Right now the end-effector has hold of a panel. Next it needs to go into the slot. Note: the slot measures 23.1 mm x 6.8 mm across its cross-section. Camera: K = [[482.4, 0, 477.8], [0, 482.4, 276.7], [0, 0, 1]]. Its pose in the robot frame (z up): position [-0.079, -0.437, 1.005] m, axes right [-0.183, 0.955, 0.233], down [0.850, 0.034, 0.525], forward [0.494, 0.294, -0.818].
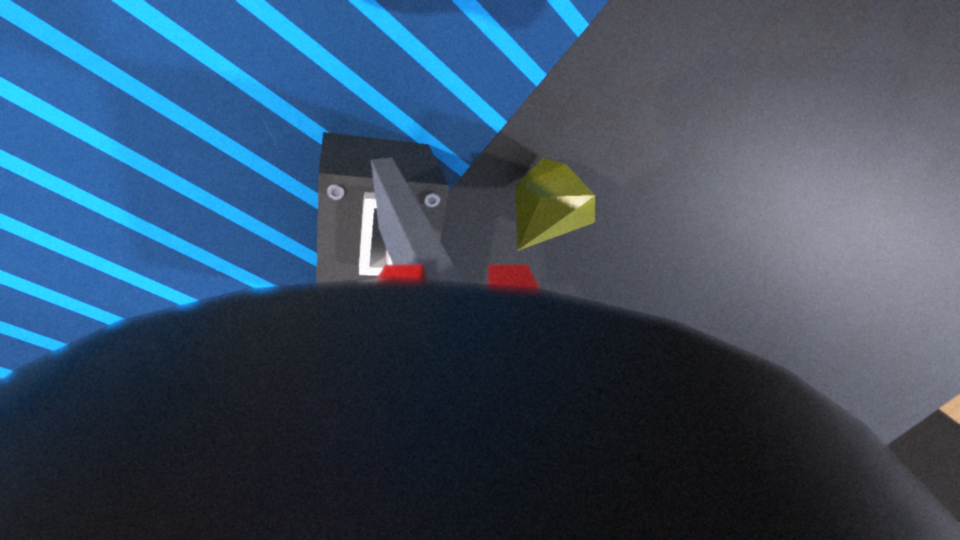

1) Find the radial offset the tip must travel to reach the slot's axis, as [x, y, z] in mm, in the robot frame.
[20.1, 1.0, 0.0]
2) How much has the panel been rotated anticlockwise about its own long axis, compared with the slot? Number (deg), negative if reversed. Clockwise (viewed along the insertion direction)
10
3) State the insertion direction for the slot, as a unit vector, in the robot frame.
[0.00, 0.00, -1.00]
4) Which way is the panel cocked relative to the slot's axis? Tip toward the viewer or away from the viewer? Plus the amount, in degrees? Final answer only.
Toward, 1°
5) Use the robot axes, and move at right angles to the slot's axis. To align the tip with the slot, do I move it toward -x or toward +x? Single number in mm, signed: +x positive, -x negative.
20.1
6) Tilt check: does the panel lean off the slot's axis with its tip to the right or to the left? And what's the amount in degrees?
Left, 6°
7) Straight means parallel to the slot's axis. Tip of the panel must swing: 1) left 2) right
2
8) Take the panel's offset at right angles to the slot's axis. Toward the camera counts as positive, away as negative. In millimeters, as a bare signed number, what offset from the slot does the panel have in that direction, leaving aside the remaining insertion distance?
19.8
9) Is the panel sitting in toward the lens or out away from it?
in
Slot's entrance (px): (381,239)
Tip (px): (385,193)
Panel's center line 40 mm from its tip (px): (413,257)
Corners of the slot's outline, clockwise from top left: (373,207), (394,209), (388,268), (368,267)
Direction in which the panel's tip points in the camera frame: [-0.33, -0.52, 0.79]
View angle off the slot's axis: 28°
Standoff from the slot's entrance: 8.1 mm
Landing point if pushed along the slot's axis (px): (383,184)
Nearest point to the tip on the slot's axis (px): (382,250)
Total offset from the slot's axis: 20.1 mm
